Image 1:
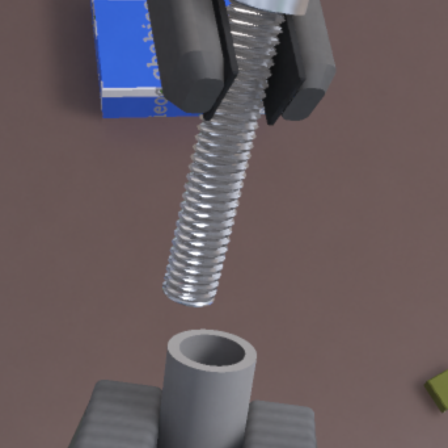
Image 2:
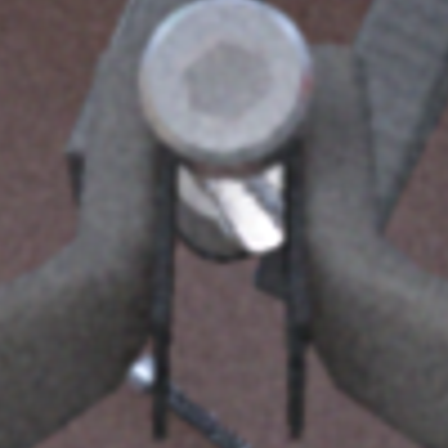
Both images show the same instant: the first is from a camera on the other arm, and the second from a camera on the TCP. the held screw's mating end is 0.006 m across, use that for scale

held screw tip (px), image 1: [187, 295]
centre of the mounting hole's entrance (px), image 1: [212, 349]
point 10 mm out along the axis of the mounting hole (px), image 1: [224, 265]
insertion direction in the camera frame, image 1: [-0.17, 0.88, 0.44]
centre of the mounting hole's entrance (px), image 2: [233, 155]
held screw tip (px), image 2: [258, 208]
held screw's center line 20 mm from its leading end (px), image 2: [242, 146]
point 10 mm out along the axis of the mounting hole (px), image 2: [236, 132]
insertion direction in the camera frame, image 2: [-0.09, 0.34, 0.94]
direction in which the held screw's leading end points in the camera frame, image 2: [0.00, 0.39, 0.92]
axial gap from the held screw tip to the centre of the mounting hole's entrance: 4.5 mm
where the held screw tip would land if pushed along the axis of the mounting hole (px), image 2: [256, 216]
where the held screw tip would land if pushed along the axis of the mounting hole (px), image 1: [183, 331]

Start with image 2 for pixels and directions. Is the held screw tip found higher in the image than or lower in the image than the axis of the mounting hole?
lower

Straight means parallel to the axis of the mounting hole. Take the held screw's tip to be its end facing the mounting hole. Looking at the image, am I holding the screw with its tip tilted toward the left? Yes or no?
No

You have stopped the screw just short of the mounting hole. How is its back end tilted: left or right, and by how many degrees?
Left, 5°

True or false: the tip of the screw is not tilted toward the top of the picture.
True

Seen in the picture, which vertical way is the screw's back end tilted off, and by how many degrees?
Up, 3°

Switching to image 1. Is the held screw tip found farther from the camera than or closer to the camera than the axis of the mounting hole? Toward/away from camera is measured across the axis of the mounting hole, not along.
farther

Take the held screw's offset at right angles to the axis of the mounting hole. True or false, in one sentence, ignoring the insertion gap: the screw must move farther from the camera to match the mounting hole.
False, it must not move farther from the camera.
